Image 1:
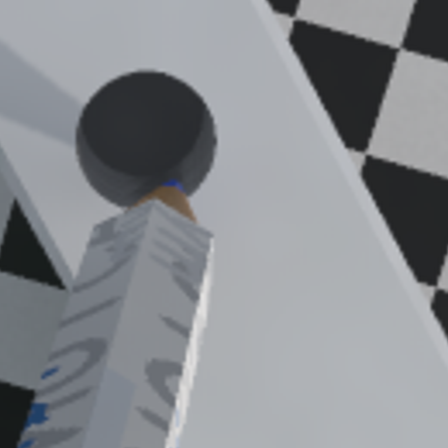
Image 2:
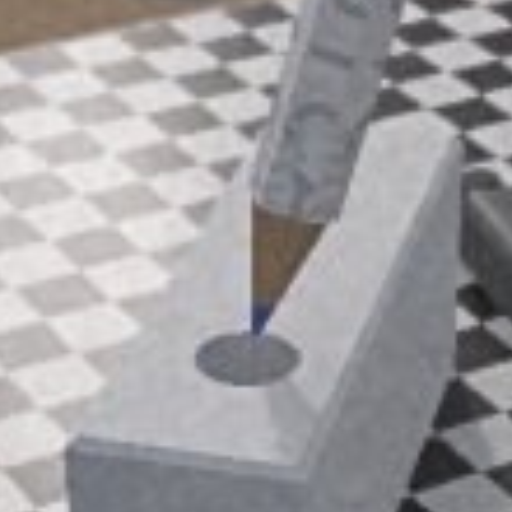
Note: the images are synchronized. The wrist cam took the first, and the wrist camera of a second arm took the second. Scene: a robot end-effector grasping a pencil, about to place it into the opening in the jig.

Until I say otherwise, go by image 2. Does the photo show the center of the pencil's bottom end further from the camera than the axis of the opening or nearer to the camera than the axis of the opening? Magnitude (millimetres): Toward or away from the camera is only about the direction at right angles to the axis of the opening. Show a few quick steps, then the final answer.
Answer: Leading end at (255, 332), opening at (247, 358)
Gap along the axis ≈ 0.7 mm
Pushed straight in, it lands at (255, 339)
Its miss has a component of 19.2 px further from the camera
Scale that way ≈ 4.84 px/mm
Offset = 19.2 / 4.84 = 4.0 mm
=> further, 4.0 mm
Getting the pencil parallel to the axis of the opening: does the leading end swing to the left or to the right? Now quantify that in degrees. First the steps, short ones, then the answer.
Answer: Leading end at (255, 332)
30 mm back along its center line: (333, 67)
If it were straight, that would be at (249, 67)
The difference has a component of 84.2 px to the right
At about 10.08 px/mm, that's 84.2 / 10.08 = 8.4 mm
Its back end leans asin(8.4 / 30) = 16° that way, so its leading end points to the left
=> right, 16°
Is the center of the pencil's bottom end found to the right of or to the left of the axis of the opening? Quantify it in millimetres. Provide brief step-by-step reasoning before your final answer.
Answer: Leading end at (255, 332), opening at (247, 358)
Gap along the axis ≈ 0.7 mm
Pushed straight in, it lands at (255, 339)
Its miss has a component of 8.3 px to the right
Scale that way ≈ 9.5 px/mm
Offset = 8.3 / 9.5 = 0.9 mm
=> right, 0.9 mm
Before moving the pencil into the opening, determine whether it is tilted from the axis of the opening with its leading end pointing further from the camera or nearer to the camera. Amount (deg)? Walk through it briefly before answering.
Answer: If it were straight, the pencil would be seen about 60° from end-on
It's seen about 67° from end-on
Its back end leans 67 - 60 = 7° further from the camera, so its leading end points nearer to the camera
=> nearer, 7°
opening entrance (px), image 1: (145, 141)
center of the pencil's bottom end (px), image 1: (173, 185)
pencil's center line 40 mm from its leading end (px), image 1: (109, 418)
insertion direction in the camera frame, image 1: [0.04, -0.20, 0.98]
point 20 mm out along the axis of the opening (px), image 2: (243, 185)
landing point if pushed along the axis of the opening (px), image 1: (173, 184)
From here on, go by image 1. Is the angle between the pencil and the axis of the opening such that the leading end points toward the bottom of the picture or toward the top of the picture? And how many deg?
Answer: up, 16°
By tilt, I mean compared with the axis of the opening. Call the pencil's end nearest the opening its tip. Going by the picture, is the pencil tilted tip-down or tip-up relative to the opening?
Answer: tip-up
